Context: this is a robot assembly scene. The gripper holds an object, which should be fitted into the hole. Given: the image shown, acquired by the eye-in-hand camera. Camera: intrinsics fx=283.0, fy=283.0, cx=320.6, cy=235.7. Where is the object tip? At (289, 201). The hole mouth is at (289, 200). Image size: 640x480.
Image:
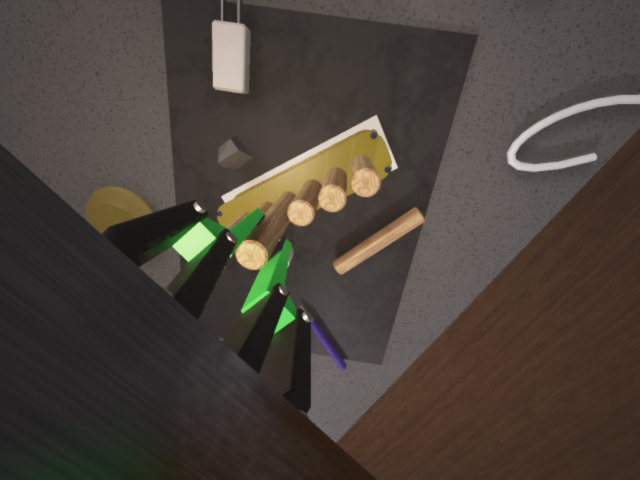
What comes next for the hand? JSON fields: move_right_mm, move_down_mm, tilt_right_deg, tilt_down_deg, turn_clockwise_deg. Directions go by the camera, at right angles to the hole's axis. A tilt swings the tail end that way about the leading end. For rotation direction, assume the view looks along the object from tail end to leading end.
{"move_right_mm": 0.0, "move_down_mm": 0.0, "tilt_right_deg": 0, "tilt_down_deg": 0, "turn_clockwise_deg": 0}
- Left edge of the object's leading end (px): (280, 201)
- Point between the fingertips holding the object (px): (266, 233)
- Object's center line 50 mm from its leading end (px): (274, 222)
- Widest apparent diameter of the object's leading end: 17 px
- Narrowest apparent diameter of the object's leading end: 16 px
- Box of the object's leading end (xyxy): [280, 193, 297, 209]
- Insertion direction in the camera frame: [0.09, -0.38, 0.92]
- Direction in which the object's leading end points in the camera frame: [0.09, -0.38, 0.92]
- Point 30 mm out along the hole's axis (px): (281, 212)
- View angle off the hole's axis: 19 deg
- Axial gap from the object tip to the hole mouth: 2.6 mm
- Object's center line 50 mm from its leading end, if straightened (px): (274, 222)
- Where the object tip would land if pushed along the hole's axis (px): (289, 200)
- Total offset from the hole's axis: 0.0 mm
